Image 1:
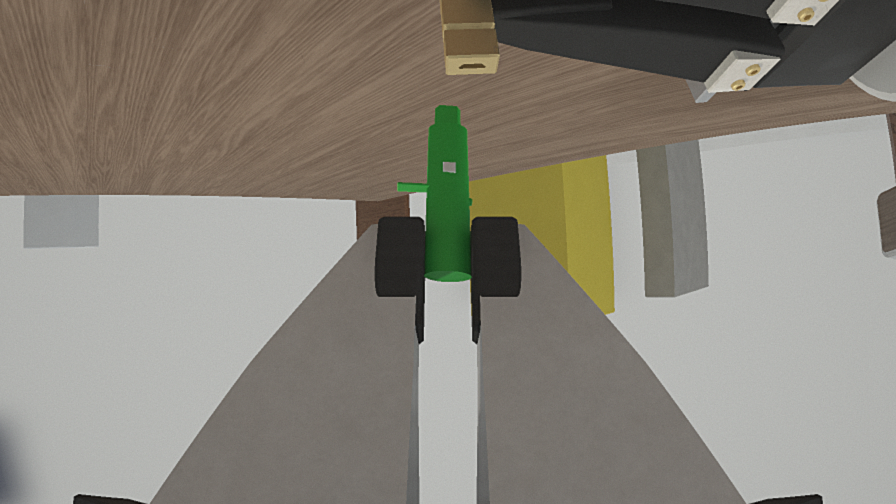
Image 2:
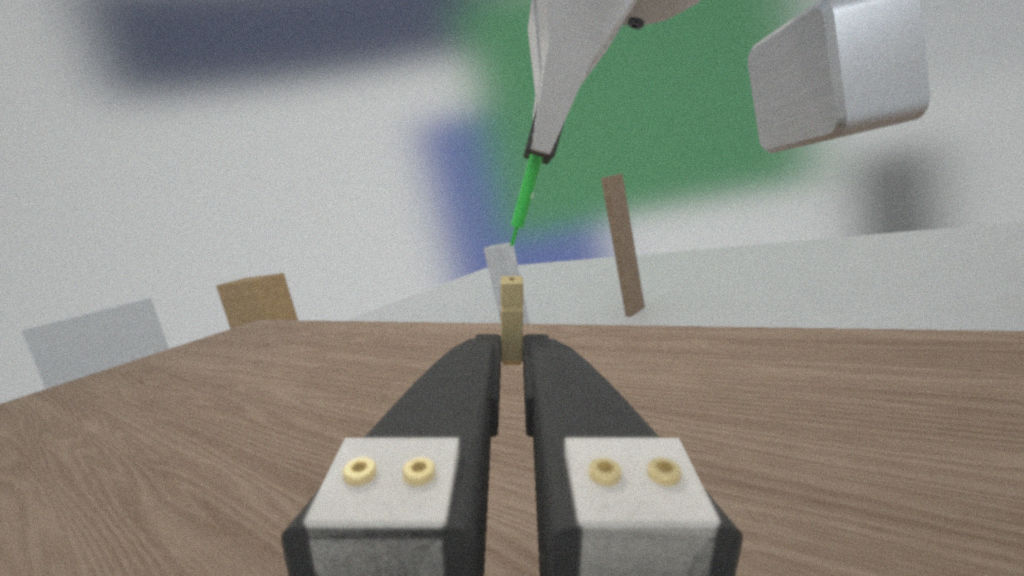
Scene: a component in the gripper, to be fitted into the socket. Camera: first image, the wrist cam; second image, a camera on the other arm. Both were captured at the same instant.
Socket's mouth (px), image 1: [472, 66]
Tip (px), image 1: [447, 107]
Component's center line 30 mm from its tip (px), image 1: [447, 259]
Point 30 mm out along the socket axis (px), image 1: [488, 221]
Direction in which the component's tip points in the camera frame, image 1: [0.00, -0.88, 0.47]
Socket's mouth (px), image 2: [511, 278]
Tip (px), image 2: [511, 245]
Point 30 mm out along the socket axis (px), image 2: [511, 168]
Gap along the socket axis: 8.7 mm
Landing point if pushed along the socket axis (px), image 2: [511, 275]
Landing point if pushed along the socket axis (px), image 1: [444, 67]
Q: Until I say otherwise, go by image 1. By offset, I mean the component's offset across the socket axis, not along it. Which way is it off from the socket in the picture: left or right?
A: Left
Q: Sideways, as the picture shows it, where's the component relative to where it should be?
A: Too far left
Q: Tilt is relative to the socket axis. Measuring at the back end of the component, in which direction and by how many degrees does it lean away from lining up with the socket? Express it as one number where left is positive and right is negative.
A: +3°
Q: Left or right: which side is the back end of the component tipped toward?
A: Left
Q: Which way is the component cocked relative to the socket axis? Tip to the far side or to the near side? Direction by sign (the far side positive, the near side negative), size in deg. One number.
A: 16
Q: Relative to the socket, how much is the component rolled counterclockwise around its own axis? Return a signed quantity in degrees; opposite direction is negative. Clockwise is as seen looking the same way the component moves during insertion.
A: -5
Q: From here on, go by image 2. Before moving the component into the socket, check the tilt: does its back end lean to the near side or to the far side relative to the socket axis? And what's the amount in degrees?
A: Far side, 4°
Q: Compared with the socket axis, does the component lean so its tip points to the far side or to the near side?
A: Near side
